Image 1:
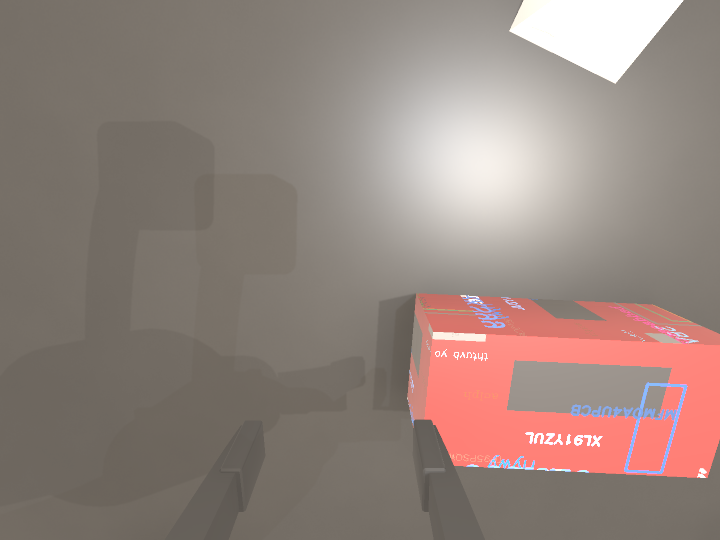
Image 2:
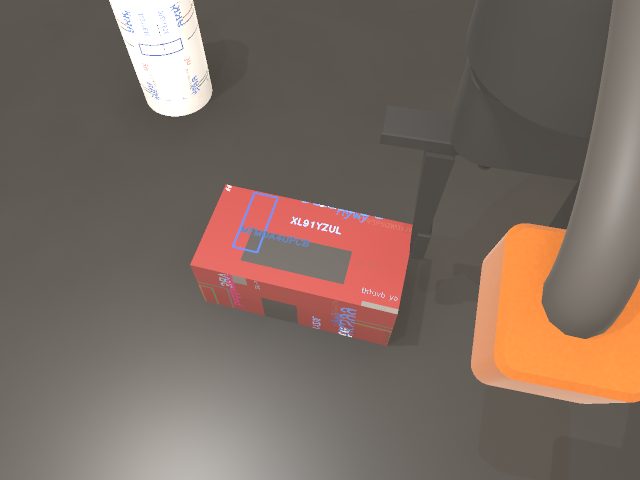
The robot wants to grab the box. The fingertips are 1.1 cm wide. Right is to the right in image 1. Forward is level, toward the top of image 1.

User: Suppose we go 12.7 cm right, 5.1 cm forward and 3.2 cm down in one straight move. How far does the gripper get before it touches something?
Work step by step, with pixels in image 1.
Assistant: Path of the gripper's tip: [338, 438] to [680, 267]
Height above the table: 5.7 cm to 2.5 cm
After 5.7 cm, a finger hits the box at [576, 345].
Answer: About 5.7 cm
